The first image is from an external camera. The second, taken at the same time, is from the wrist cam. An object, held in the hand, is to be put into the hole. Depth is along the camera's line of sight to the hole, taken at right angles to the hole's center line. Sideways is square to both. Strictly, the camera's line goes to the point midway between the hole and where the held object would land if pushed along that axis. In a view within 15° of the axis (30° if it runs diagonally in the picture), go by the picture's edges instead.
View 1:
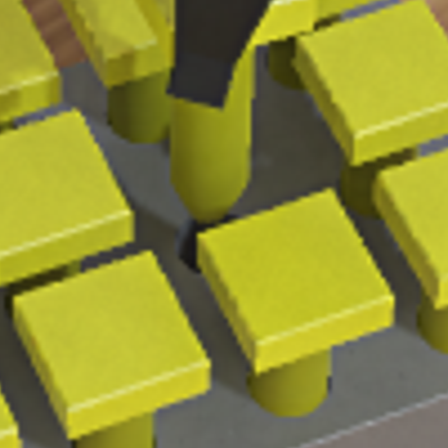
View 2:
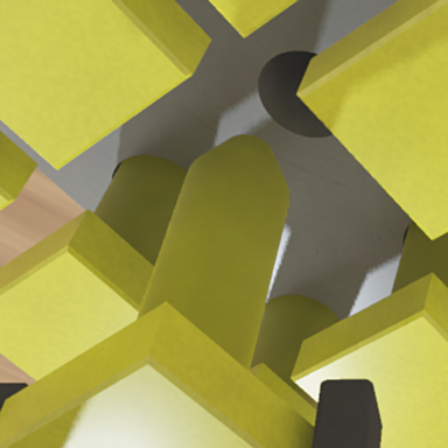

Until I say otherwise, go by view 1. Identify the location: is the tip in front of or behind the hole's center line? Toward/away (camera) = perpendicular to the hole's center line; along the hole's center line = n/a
In front

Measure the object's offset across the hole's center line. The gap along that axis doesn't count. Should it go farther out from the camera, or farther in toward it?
Farther out from the camera, 4.0 mm.

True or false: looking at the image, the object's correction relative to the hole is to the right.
True

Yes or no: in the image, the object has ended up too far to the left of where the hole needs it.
Yes
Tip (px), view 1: (207, 207)
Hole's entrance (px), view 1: (213, 243)
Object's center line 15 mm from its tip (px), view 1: (209, 144)
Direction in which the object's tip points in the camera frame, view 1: [-0.01, 0.67, 0.75]
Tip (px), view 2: (248, 156)
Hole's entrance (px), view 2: (307, 95)
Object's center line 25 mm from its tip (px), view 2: (211, 282)
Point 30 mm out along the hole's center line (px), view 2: (251, 230)
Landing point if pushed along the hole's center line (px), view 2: (276, 92)
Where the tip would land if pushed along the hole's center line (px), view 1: (207, 262)

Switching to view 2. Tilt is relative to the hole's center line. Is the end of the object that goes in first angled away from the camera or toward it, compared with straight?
away

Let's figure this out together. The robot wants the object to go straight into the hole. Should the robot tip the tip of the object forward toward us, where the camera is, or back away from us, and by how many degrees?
Forward toward us, 3 degrees.
